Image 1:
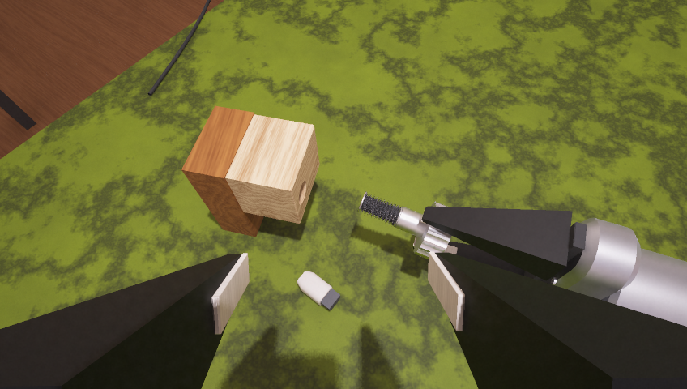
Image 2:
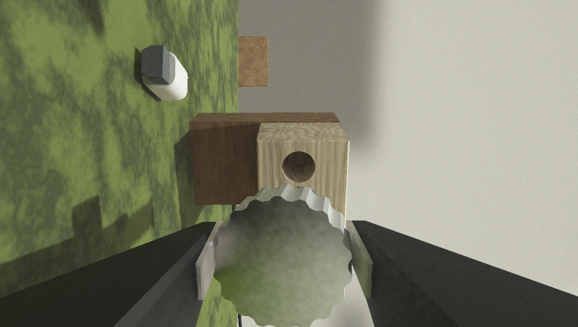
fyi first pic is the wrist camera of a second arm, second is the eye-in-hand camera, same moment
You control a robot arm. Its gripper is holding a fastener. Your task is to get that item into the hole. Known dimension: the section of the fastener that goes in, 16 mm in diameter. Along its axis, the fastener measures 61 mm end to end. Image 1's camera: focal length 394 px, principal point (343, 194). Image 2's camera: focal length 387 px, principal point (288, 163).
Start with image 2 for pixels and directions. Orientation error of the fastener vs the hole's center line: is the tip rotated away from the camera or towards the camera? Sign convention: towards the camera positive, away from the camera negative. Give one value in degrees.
-9
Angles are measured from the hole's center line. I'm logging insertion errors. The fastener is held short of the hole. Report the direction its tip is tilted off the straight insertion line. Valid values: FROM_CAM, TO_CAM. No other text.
FROM_CAM
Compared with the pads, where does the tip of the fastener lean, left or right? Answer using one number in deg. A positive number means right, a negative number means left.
8
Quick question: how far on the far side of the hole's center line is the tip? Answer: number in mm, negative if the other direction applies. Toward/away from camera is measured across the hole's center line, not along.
2.1
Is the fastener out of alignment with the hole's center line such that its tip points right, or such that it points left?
right
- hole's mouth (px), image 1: (302, 192)
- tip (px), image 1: (361, 201)
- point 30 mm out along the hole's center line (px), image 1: (344, 200)
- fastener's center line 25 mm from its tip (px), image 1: (395, 215)
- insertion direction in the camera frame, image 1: [-0.97, -0.19, 0.14]
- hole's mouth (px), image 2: (298, 167)
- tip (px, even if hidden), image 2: (302, 203)
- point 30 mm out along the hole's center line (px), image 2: (301, 188)
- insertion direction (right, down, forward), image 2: [-0.02, -0.31, 0.95]
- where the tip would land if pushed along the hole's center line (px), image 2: (298, 171)
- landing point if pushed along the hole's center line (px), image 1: (303, 190)
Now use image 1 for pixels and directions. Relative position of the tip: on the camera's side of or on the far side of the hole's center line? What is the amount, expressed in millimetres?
far side, 0.9 mm
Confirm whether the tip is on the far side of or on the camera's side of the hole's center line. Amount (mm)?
far side, 0.9 mm
